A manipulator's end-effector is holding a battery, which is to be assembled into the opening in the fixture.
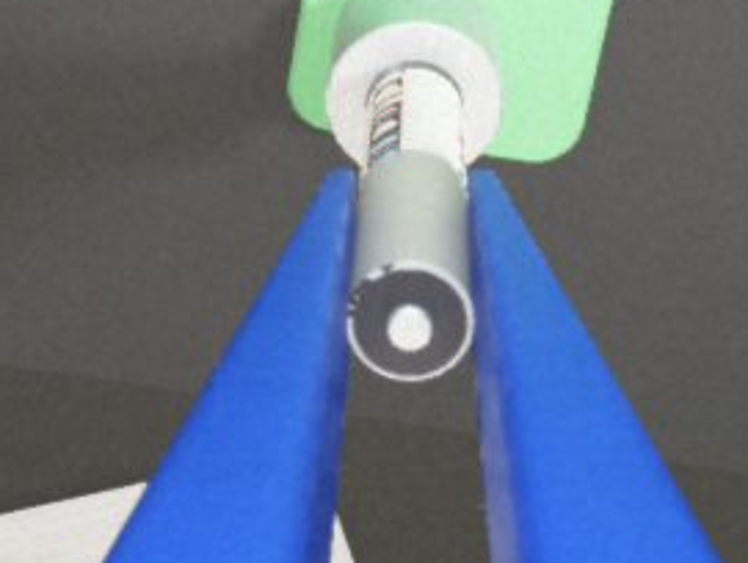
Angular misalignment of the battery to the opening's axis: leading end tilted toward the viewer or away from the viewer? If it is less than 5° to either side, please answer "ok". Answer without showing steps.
Away
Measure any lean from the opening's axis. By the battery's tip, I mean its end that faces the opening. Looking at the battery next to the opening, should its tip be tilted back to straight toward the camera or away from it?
Its tip should be tilted back toward the camera.
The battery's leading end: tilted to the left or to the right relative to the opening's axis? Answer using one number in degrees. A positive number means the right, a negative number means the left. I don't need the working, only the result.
+1
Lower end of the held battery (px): (414, 113)
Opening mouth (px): (414, 104)
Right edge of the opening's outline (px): (463, 104)
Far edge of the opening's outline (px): (414, 148)
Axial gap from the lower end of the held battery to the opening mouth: 2.8 mm
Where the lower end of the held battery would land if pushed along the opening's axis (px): (414, 102)
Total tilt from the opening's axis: 7°
